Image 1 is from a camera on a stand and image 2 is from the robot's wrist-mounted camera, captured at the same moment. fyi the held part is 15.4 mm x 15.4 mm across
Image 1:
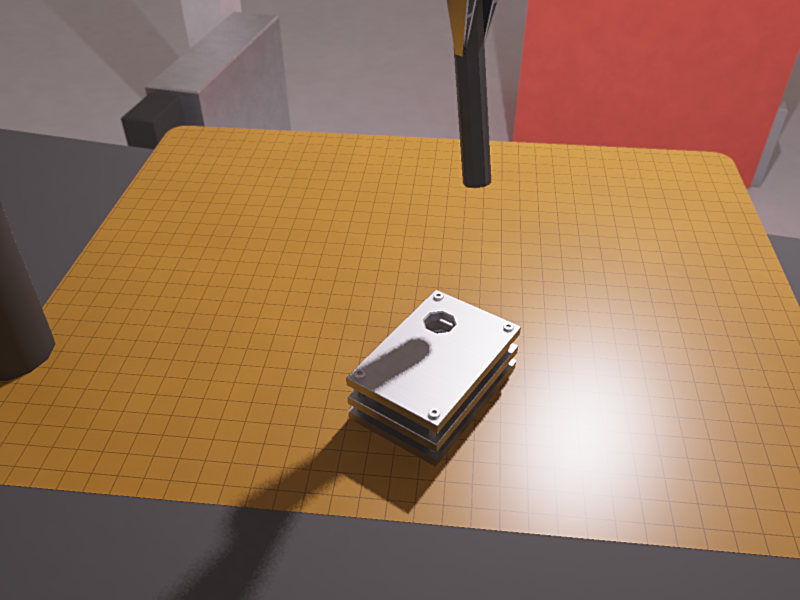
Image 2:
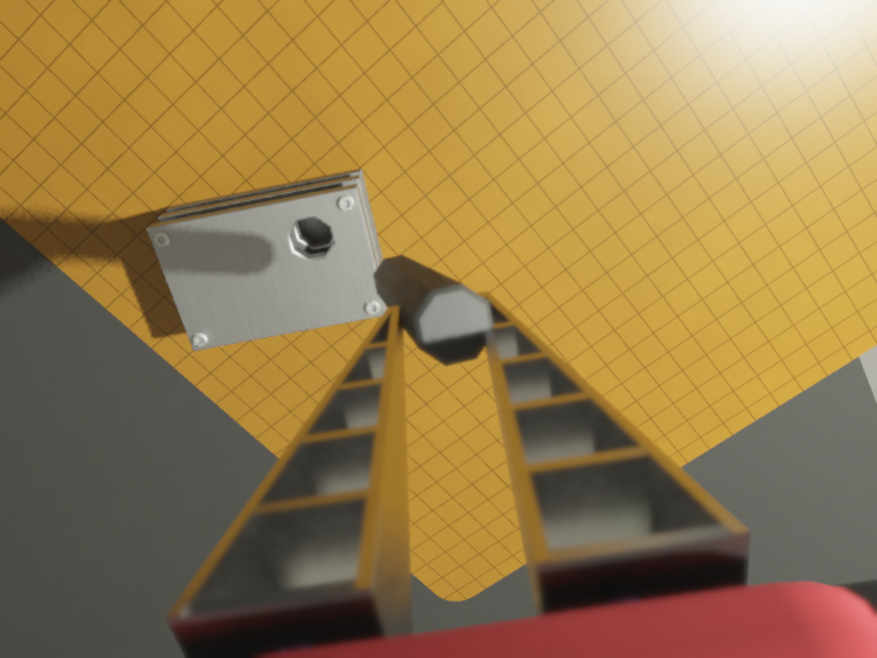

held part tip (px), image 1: [477, 184]
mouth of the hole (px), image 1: [439, 322]
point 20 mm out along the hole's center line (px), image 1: [440, 296]
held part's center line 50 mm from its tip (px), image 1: [471, 95]
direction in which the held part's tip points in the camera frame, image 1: [0.10, 0.91, 0.40]
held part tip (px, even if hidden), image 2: [397, 279]
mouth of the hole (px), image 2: [311, 239]
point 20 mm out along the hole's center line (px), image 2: [305, 254]
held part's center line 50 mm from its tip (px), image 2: [418, 296]
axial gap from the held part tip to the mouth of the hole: 74 mm
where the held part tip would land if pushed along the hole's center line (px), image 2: [400, 214]
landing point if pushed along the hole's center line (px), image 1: [469, 285]
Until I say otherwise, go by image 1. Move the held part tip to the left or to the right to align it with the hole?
left
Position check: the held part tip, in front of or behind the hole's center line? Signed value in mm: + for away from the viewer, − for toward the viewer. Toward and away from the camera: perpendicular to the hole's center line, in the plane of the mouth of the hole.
37
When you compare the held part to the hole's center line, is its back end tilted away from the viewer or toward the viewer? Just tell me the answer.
away
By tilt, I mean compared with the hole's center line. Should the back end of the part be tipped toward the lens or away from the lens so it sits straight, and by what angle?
Toward the lens, 17°
